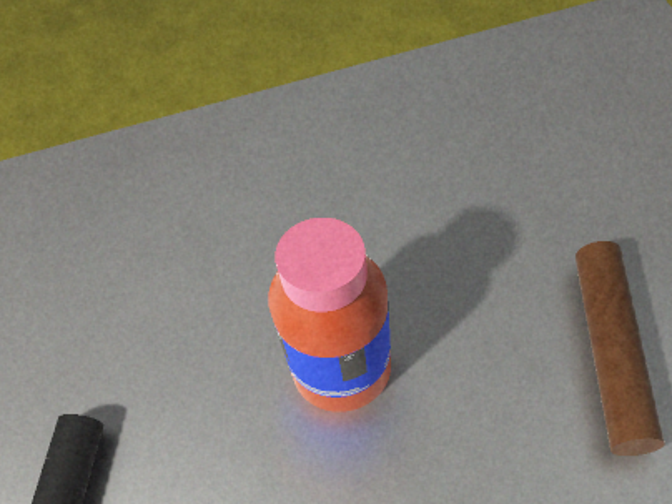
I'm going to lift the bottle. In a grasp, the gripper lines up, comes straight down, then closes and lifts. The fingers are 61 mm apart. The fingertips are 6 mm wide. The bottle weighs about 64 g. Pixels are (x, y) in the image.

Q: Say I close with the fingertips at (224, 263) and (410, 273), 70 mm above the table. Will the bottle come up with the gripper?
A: Yes
